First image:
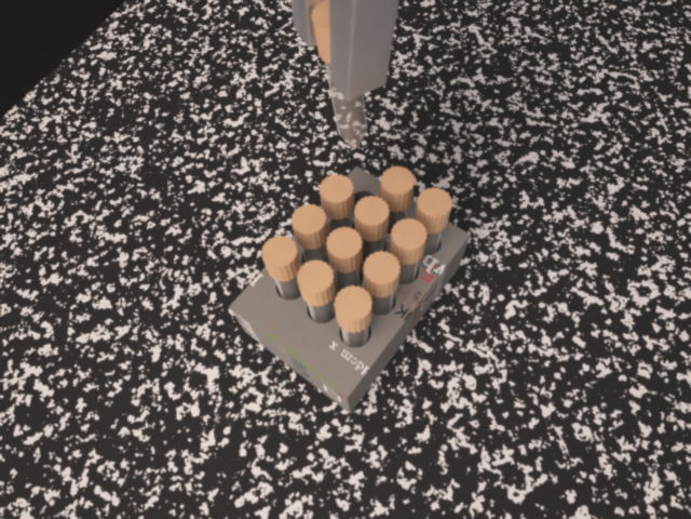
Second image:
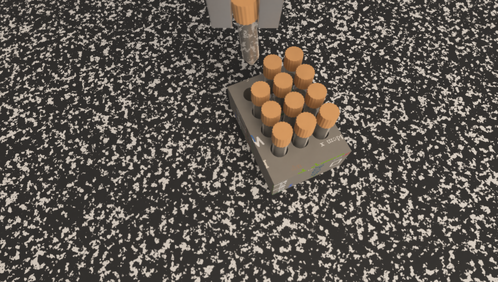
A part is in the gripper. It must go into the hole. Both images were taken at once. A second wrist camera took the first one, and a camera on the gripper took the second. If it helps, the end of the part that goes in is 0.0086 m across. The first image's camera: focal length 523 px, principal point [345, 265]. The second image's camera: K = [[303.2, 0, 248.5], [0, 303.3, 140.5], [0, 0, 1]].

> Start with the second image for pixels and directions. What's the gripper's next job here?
Tilt the part's back end 3° right and 3° away from the camera, pivoting on its tip. Shift the part 1 mm left and 3 mm away from the camera. Then slide it straight in.
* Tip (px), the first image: [355, 145]
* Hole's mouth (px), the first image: [363, 202]
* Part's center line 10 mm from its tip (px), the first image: [351, 122]
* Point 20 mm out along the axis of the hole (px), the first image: [362, 170]
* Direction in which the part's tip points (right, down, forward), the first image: [0.12, 0.45, 0.89]
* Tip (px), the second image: [251, 63]
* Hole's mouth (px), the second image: [251, 94]
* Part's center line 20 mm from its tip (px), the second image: [248, 39]
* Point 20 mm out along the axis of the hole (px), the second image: [250, 76]
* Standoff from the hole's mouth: 36 mm
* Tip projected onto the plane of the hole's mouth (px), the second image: [252, 98]
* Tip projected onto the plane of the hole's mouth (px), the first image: [357, 208]
